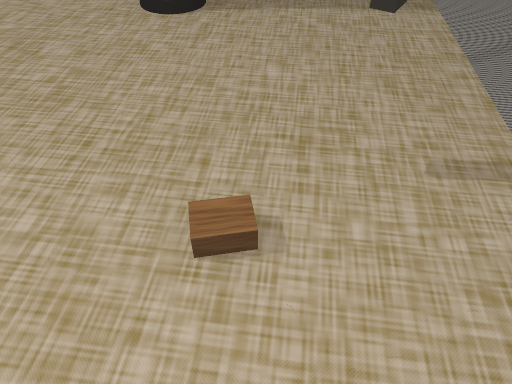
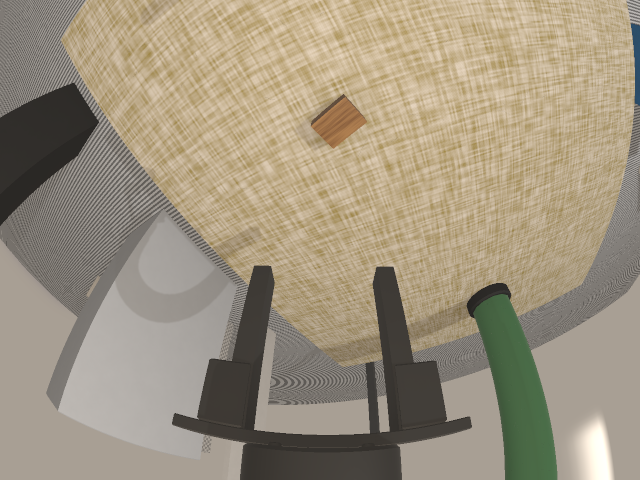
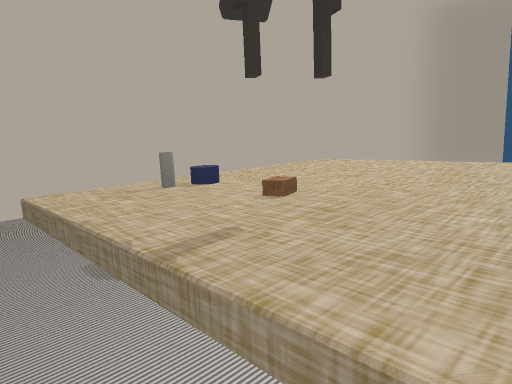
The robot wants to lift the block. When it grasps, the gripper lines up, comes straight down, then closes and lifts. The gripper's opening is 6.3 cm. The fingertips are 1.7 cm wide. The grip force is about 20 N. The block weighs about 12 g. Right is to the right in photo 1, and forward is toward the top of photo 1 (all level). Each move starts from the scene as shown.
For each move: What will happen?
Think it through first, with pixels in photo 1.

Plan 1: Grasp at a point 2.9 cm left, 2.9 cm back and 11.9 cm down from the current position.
Open fingertips: (208, 187) and (291, 228)
Their height above the table: 0.7 cm
Way in: clear.
The fingers overlap it by 1.2 cm from their tips.
They meet a corner or a slope.
That's too steep for friction to hold.
Answer: It slips out as the fingers close.

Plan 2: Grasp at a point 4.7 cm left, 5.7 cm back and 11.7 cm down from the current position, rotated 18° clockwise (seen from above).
Open fingertips: (187, 209) and (249, 279)
Their height above the table: 0.8 cm
Way in: clear.
The fingers overlap it by 1.0 cm from their tips.
Width at the pads: 3.3 cm
Once gripped, the pads press on it about 10° from head-on.
Weight: about 12 g
Center of mass: (222, 225), 1.1 cm horizontally from the middle of where it's gripped
The pads can hold that.
Answer: It's held firmly, and lifts cleanly.

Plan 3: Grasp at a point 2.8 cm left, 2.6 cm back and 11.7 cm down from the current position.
Open fingertips: (209, 183) and (292, 223)
Their height above the table: 0.9 cm
Way in: clear.
The fingers overlap it by 1.0 cm from their tips.
They meet a corner or a slope.
That's too steep for friction to hold.
Answer: It slips out as the fingers close.
